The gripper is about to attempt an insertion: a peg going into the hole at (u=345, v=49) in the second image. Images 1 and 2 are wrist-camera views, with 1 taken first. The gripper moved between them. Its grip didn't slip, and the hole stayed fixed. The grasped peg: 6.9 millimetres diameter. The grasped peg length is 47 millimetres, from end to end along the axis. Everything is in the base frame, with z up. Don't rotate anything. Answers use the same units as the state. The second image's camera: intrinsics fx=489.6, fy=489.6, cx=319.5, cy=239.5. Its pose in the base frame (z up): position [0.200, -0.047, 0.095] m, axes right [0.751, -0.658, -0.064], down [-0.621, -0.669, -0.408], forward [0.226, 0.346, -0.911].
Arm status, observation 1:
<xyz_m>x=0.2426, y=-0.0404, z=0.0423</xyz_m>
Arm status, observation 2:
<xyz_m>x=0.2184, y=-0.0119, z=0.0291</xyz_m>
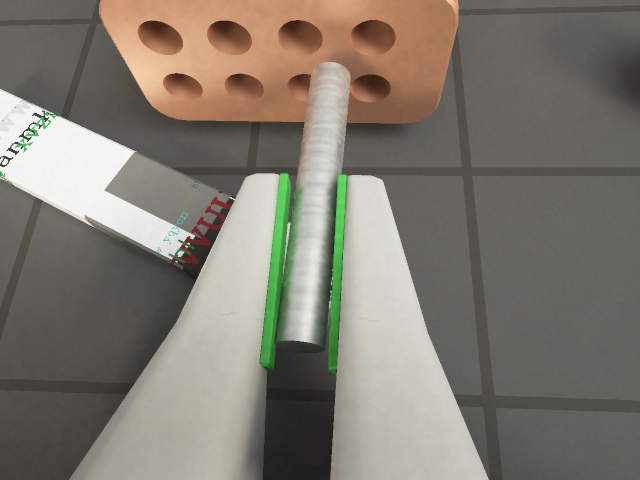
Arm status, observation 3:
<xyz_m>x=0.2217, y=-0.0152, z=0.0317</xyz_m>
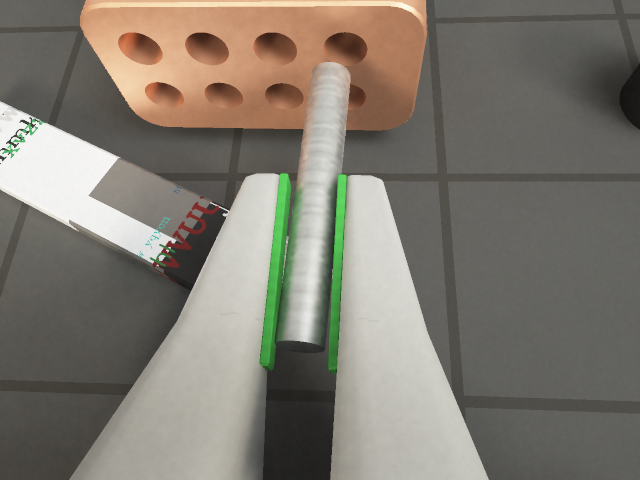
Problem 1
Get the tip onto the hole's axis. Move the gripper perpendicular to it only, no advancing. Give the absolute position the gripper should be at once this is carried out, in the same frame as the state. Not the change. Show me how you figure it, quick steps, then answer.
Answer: Now at x=0.2217, y=-0.0152, z=0.0317
Move by x=0.0016, y=-0.0016, z=0.0003
x: 0.2217 + 0.0016 = 0.2233
y: -0.0152 - 0.0016 = -0.0168
z: 0.0317 + 0.0003 = 0.0320
So: x=0.2233, y=-0.0168, z=0.0320
